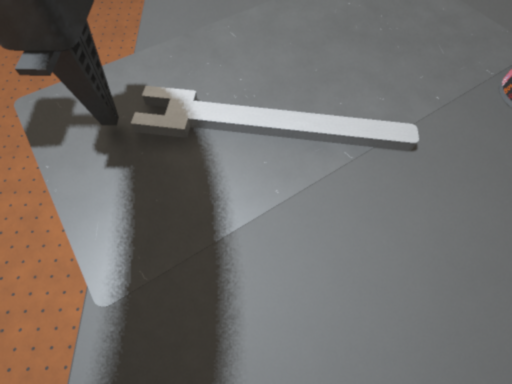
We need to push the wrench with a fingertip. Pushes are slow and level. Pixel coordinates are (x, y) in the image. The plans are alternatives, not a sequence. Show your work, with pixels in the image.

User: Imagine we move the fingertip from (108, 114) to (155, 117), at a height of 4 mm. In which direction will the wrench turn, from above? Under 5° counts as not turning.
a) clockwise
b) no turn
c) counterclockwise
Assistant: Center of mass: (262, 121)
The line of the push goes through the center of mass.
That leaves almost no lever to turn it.
Answer: b

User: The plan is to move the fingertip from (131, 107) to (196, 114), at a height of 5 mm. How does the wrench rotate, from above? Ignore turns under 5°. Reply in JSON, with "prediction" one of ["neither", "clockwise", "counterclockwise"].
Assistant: Center of mass: (262, 121)
Looking along the push, its line passes 2 mm left of the center of mass.
That leaves almost no lever to turn it.
Answer: {"prediction": "neither"}

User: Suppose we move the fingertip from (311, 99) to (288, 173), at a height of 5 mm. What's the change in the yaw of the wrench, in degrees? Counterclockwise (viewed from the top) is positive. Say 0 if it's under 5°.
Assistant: Center of mass: (262, 121)
Looking along the push, its line passes 38 mm left of the center of mass.
Pushing on the left turns it clockwise.
Answer: -32

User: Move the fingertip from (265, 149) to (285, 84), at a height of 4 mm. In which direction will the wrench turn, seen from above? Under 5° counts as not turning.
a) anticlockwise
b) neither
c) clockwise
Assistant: Center of mass: (262, 121)
Looking along the push, its line passes 11 mm right of the center of mass.
Pushing on the right turns it counterclockwise.
Answer: a

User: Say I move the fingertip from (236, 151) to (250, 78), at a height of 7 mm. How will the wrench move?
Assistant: Center of mass: (262, 121)
Looking along the push, its line passes 18 mm left of the center of mass.
Pushing on the left turns it clockwise.
Answer: It slides, and turns clockwise by about 25° (seen from above).

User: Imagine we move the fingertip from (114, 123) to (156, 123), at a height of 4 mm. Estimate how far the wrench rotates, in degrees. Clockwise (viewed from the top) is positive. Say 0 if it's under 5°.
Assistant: Center of mass: (262, 121)
The line of the push goes through the center of mass.
That leaves almost no lever to turn it.
Answer: 0
